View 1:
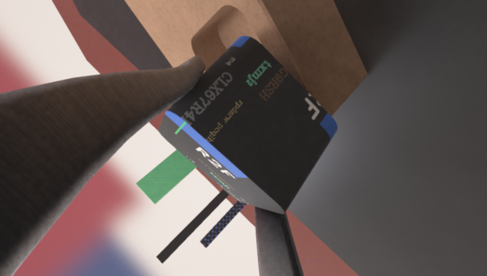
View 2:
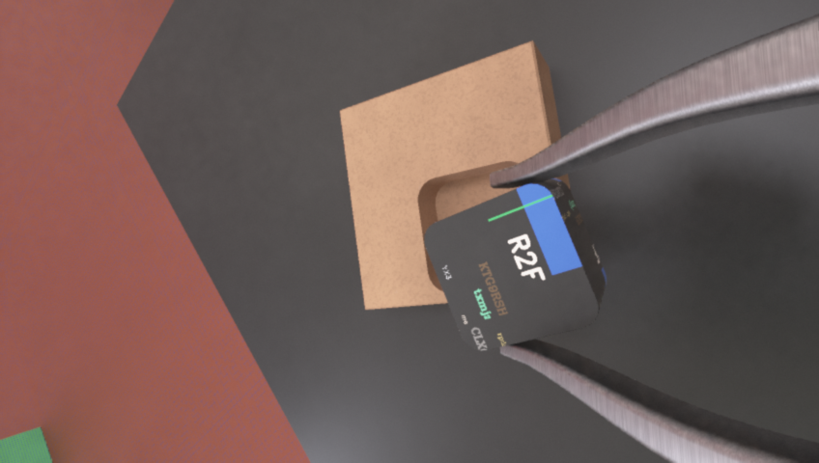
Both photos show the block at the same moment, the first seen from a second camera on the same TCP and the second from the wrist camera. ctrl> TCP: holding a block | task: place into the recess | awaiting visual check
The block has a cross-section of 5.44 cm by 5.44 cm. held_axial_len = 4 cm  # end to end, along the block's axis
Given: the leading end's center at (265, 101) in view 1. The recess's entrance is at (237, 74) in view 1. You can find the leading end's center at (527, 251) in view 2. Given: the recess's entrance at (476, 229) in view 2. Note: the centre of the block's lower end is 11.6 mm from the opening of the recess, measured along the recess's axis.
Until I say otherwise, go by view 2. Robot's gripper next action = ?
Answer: Swing the block's tail end 9 degrees up in the image, pivoting on its leading end. Turn it 11 degrees clockwise, as seen from its tail end. Move the block 12.6 mm up in the image and 27.8 mm farther from the camera. Then guide it straight in.
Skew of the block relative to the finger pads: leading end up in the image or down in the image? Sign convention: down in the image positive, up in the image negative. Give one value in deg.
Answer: -9
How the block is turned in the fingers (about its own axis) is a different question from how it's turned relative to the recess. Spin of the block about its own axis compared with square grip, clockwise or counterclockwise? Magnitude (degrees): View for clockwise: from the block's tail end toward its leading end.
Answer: Counterclockwise, 17 degrees
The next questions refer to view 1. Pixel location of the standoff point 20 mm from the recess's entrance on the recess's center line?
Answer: (211, 94)
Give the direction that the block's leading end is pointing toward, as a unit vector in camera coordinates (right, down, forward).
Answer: [0.59, -0.73, 0.35]
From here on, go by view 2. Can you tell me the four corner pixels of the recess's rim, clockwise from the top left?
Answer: (415, 182), (526, 155), (548, 283), (430, 294)
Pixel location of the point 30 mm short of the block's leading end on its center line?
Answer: (510, 266)
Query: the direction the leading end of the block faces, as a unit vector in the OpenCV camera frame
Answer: [0.47, -0.14, 0.87]
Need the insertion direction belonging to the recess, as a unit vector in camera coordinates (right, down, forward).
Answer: [0.48, 0.01, 0.88]
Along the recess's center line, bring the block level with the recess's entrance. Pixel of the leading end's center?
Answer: (533, 249)
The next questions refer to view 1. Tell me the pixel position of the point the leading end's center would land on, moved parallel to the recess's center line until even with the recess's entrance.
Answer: (280, 87)
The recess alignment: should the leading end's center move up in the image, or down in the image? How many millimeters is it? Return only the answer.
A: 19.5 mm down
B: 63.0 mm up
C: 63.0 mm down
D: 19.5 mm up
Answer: D
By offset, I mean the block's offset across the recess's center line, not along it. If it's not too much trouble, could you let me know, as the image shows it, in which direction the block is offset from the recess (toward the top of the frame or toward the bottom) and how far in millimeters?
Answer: Toward the bottom of the frame, 19.5 mm
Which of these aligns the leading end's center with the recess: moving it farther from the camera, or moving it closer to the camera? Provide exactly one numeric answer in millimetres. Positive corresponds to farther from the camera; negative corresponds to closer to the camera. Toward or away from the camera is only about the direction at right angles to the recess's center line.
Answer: 23.5
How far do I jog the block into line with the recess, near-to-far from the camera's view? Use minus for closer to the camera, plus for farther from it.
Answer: +23.5 mm
